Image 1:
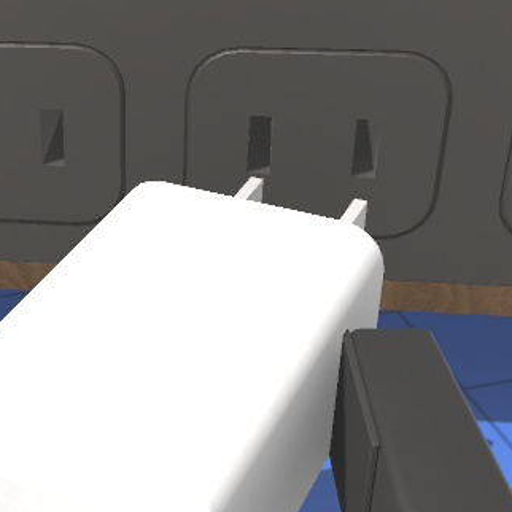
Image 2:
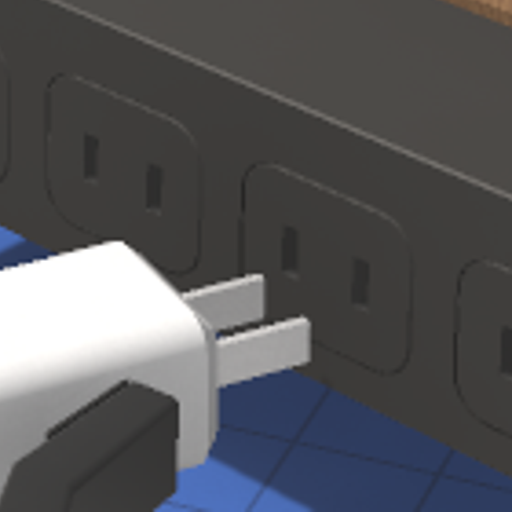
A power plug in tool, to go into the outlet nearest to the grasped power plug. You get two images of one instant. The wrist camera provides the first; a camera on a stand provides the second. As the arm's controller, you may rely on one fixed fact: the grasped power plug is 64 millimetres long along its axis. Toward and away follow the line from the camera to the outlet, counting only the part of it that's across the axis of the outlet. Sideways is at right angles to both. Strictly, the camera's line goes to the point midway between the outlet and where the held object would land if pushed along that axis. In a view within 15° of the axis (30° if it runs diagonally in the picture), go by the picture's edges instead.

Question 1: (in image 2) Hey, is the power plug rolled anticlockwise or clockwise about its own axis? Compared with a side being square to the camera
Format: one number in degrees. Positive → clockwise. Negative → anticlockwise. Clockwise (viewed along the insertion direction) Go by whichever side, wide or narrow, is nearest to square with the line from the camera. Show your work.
Across its tip, its midline runs from (285, 336) to (286, 296)
Square to the camera, that would run from (291, 339) to (279, 294)
So it's rolled about 35° clockwise
So: 35

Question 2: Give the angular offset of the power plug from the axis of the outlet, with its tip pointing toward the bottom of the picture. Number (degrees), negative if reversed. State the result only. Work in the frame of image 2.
12

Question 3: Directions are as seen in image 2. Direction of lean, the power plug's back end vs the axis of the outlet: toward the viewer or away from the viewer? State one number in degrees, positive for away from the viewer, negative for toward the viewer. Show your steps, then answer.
If it were straight, the power plug would be seen about 49° from end-on
It's seen about 65° from end-on
Its back end leans 65 - 49 = 16° away from the viewer, so its tip points toward the viewer
So: 16

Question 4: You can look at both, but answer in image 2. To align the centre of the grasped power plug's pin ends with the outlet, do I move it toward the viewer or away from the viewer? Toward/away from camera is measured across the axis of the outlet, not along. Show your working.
Image 2: tip at (285, 316), outlet at (324, 267)
Image 1: tip at (307, 210), outlet at (312, 147)
Let g be the gap along the axis, d the offset away from image 2's camera, and s the offset downward in image 2
s ≈ 3.3 mm
In image 2 it looks 7.9 mm out along the axis: 0.74 g + 0.67 d = 7.9
In image 1 it looks -0.9 mm across the axis (right is positive): -0.81 d + 0.58 s = -0.9
Solving: g = 7.5 mm, d = 3.5 mm
So: toward

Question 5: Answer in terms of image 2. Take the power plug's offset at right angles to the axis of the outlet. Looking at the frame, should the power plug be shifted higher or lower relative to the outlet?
Higher
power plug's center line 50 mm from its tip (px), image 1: (118, 461)
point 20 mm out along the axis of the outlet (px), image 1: (315, 227)
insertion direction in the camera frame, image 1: [0.16, -0.56, 0.82]
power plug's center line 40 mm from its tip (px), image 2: (20, 388)
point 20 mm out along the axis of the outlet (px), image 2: (227, 320)
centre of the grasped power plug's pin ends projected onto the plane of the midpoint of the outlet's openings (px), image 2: (321, 296)
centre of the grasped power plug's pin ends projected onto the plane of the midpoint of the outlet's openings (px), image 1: (306, 181)

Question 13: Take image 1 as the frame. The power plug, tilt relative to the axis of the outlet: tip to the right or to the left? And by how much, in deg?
right, 20°

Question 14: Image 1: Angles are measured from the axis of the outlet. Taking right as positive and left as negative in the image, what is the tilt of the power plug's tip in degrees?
20°
